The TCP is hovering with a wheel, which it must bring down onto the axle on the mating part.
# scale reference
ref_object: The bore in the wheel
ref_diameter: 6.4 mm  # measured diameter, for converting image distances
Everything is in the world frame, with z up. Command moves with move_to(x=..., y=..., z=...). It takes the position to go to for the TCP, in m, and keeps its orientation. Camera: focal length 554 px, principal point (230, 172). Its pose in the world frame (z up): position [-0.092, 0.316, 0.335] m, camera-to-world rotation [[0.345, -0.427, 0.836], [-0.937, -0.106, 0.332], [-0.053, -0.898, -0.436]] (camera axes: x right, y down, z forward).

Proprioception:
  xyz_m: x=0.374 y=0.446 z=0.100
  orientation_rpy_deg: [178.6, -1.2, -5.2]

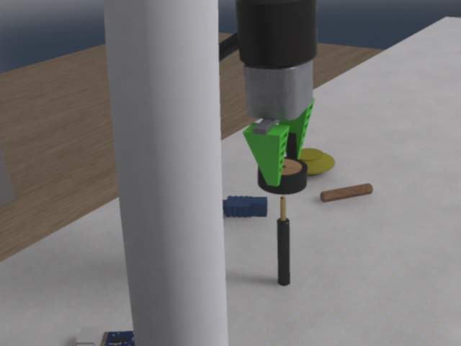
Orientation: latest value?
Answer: [178.6, -1.2, -5.2]
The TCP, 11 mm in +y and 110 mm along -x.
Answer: move_to(x=0.264, y=0.457, z=0.100)
